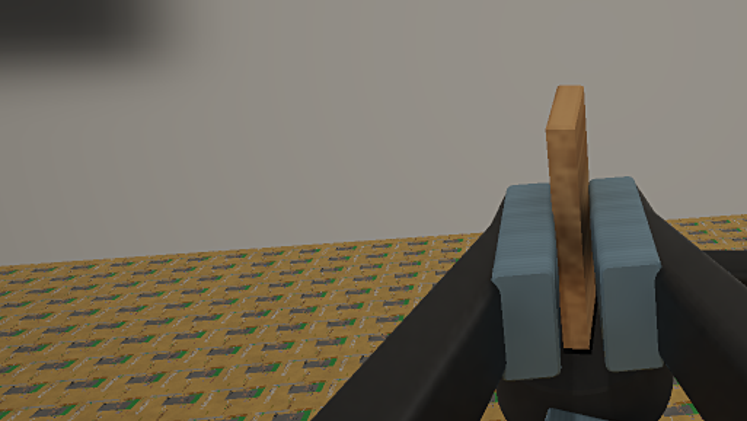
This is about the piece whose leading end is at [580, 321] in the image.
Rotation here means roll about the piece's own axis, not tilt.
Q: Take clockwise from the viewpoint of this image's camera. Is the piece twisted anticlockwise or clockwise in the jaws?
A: clockwise

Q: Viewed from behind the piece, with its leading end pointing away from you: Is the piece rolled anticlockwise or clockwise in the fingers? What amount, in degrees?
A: clockwise, 9.3°

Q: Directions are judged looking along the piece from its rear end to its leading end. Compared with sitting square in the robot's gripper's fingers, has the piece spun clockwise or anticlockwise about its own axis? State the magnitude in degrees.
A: clockwise, 9.3°

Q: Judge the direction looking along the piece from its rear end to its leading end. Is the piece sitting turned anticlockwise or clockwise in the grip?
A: clockwise
